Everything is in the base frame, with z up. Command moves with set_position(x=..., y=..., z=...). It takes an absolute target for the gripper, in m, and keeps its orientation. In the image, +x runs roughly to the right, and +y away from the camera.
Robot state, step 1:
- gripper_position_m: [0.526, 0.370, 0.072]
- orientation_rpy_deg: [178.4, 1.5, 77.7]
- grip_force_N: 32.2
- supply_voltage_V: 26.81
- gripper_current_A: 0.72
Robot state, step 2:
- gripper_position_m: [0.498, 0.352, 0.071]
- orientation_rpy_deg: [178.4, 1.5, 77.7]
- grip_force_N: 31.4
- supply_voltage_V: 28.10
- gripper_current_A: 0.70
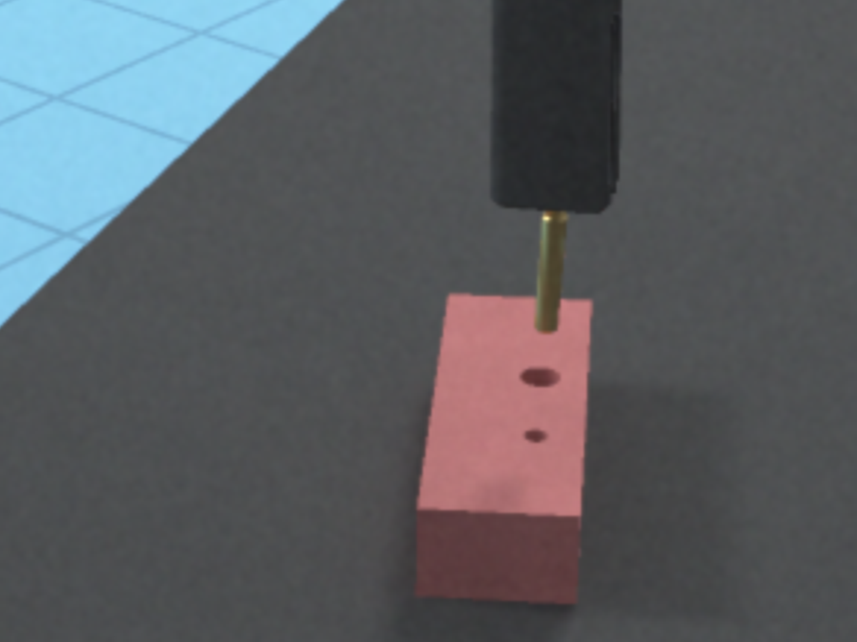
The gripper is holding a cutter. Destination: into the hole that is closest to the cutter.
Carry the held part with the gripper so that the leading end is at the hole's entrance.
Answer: set_position(x=0.497, y=0.350, z=0.049)
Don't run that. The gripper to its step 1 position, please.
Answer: set_position(x=0.526, y=0.370, z=0.072)
